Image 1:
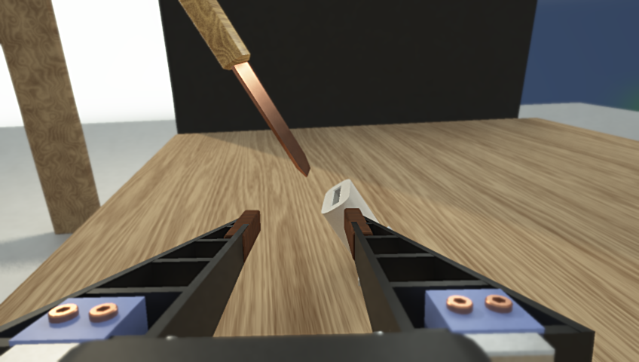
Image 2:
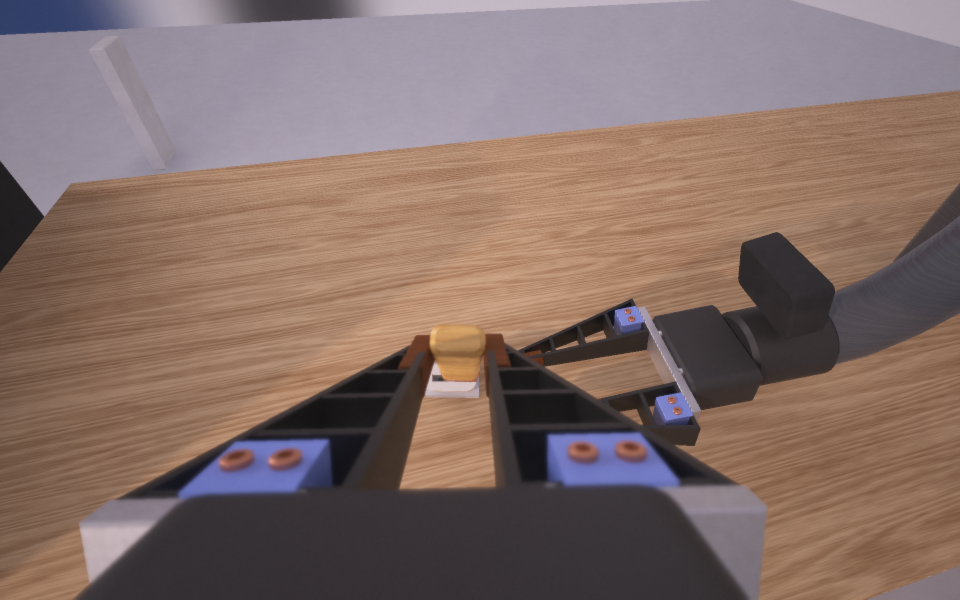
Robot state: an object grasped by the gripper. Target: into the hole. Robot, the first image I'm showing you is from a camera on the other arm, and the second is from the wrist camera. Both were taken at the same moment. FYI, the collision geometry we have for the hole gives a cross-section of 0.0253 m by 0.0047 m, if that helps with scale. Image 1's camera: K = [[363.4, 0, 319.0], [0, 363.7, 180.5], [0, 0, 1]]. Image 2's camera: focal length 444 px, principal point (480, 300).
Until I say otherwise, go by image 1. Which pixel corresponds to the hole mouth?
(335, 195)
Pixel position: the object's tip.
(308, 172)
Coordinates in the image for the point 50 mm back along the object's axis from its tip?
(258, 94)
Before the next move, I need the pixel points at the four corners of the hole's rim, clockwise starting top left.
(334, 190), (340, 186), (338, 202), (331, 206)
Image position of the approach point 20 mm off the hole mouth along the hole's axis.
(317, 168)
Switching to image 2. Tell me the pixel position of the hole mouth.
(449, 378)
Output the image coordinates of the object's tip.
(460, 381)
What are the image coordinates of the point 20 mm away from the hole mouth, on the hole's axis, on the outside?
(448, 376)
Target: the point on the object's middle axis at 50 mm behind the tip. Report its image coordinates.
(459, 373)
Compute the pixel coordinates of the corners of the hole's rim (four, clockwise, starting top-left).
(433, 375), (466, 375), (466, 381), (432, 381)
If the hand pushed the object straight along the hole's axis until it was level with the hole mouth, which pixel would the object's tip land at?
(461, 382)
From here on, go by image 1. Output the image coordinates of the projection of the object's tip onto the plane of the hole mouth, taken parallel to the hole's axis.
(330, 204)
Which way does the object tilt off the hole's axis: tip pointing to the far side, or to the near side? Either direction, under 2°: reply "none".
far side
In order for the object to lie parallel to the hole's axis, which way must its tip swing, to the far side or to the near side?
near side
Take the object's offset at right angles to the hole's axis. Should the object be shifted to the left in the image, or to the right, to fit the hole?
It should be shifted to the right.
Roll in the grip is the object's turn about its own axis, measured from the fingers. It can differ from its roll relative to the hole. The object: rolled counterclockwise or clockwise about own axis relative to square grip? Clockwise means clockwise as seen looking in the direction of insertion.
clockwise
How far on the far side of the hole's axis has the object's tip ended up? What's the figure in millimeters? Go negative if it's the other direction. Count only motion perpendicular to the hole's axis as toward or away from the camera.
-7.7
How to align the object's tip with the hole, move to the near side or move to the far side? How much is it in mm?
far side, 7.7 mm
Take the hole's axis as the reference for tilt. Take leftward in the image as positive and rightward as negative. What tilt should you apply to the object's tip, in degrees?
-2°
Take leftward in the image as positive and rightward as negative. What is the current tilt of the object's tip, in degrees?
2°
